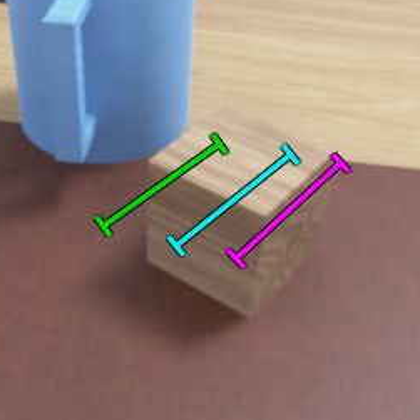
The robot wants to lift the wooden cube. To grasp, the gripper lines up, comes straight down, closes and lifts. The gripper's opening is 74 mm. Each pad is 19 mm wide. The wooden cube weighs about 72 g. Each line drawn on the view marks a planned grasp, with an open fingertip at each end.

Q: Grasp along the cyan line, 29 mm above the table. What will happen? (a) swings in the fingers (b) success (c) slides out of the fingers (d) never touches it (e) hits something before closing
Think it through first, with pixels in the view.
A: Open fingertips: (176, 245) and (290, 154)
Way in: clear.
The fingers overlap it by 20 mm from their tips.
Width at the pads: 49 mm
Once gripped, the pads press on it head-on.
Weight: about 72 g
Center of mass: (237, 207), 1 mm horizontally from the middle of where it's gripped
The pads can hold that.
Answer: b
